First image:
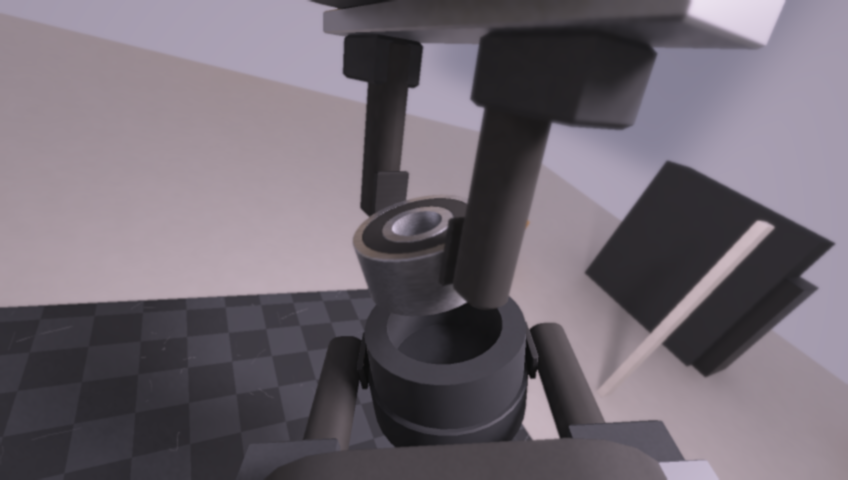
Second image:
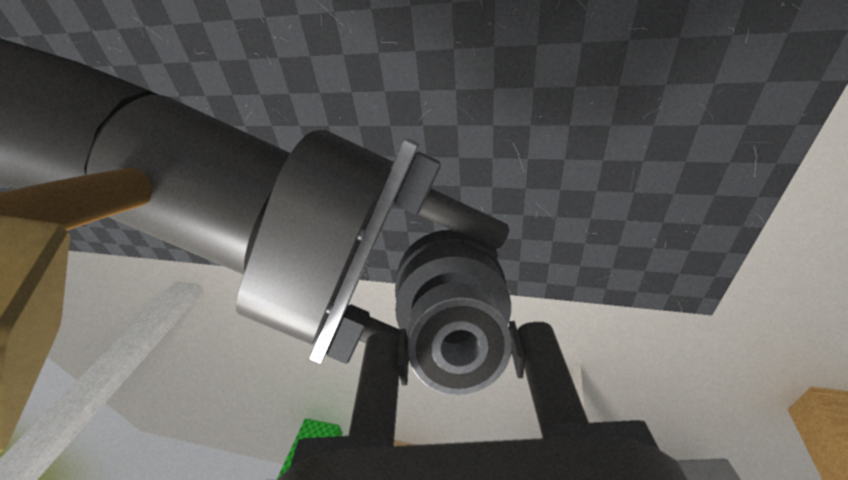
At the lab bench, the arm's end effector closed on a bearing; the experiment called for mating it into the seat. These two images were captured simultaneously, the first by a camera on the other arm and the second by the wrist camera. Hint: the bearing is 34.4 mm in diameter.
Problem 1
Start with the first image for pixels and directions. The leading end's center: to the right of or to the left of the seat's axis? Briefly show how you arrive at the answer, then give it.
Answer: Leading end at (429, 274), seat at (444, 320)
Gap along the axis ≈ 18.9 mm
Pushed straight in, it lands at (434, 326)
Its miss has a component of 10.2 px to the left
Scale that way ≈ 3.31 px/mm
Offset = 10.2 / 3.31 = 3.1 mm
=> Left
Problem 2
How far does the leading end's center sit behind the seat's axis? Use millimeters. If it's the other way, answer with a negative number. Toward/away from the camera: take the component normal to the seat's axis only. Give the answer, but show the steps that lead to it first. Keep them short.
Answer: The first image: leading end at (429, 274), seat at (444, 320)
The second image: leading end at (454, 327), seat at (453, 310)
Let g be the gap along the axis, d the offset away from the first image's camera, and s the offset to the right in the first image
s ≈ -3.1 mm
In the first image it looks 12.8 mm out along the axis: 0.76 g + 0.65 d + 0.01 s = 12.8
In the second image it looks -0.4 mm across the axis (right is positive): 0.84 d - 0.54 s = -0.4
Solving: g = 19.0 mm, d = -2.5 mm
=> -2.5
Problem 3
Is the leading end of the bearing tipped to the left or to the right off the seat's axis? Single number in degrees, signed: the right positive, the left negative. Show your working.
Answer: Leading end at (429, 274)
10 mm back along its center line: (422, 243)
If it were straight, that would be at (427, 242)
The difference has a component of 5.1 px to the left
At about 3.79 px/mm, that's 5.1 / 3.79 = 1.3 mm
Its back end leans asin(1.3 / 10) = 7° that way, so its leading end points to the right
=> 7
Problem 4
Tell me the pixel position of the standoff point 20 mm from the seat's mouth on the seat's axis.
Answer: (440, 265)
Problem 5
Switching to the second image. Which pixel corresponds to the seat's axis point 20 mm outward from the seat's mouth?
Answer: (457, 338)
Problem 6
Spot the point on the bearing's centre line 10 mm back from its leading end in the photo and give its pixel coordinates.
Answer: (458, 339)
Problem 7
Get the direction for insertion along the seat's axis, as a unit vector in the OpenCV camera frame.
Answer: [0.00, -0.32, 0.95]
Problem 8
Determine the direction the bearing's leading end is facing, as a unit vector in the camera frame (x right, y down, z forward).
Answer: [-0.04, -0.20, 0.98]
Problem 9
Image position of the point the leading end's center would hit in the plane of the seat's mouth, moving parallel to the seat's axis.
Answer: (451, 302)
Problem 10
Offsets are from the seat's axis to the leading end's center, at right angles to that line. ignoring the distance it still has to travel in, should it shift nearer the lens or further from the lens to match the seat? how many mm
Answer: further from the lens, 3.9 mm
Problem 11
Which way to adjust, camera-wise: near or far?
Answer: Far.
